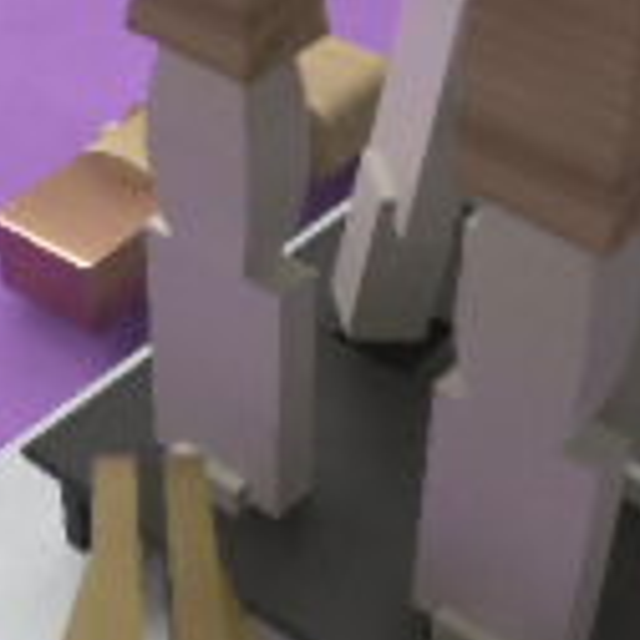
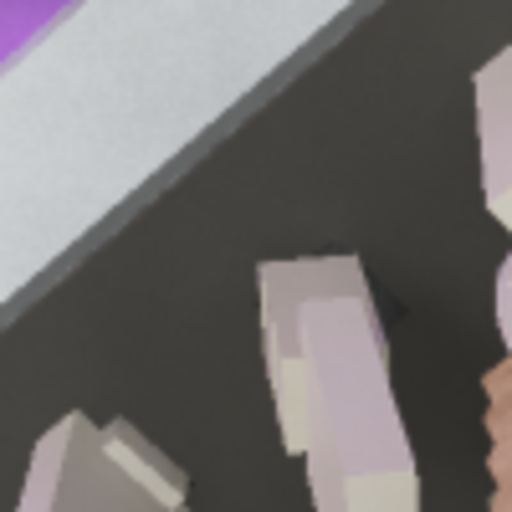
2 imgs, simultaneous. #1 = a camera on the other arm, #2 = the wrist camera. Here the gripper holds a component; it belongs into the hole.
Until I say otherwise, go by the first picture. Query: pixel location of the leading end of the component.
(376, 314)
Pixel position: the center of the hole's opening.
(395, 332)
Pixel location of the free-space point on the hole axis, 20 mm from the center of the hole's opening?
(404, 204)
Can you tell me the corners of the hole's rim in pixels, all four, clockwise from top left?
(331, 335), (387, 291), (458, 329), (404, 376)
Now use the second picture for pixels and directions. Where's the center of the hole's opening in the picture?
(331, 307)
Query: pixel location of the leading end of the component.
(309, 301)
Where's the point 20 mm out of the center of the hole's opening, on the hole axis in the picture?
(326, 400)
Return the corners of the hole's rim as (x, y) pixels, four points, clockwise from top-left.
(253, 304), (334, 236), (409, 311), (328, 376)
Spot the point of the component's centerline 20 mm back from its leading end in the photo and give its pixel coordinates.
(335, 393)
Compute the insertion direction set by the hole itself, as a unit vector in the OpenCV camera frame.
[-0.07, -0.46, 0.89]
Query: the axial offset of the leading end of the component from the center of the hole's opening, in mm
2
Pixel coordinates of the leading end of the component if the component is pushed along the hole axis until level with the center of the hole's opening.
(310, 293)
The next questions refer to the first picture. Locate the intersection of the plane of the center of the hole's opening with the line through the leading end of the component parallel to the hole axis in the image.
(375, 325)
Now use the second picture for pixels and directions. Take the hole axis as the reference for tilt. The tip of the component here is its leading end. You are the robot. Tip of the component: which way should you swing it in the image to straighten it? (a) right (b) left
a
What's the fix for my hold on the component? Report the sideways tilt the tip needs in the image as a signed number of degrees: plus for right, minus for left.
9°
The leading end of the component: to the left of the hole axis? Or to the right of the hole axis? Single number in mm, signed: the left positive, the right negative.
+2
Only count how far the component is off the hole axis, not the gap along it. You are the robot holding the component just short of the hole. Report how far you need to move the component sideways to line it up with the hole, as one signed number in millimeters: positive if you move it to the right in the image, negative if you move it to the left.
+2 mm
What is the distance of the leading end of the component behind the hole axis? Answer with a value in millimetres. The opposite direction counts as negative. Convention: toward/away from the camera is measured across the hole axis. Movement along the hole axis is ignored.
-1
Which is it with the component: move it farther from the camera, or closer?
Move it farther from the camera, 1 mm.
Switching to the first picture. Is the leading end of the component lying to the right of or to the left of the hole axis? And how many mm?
2 mm left
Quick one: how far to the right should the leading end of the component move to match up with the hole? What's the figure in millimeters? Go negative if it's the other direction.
+2
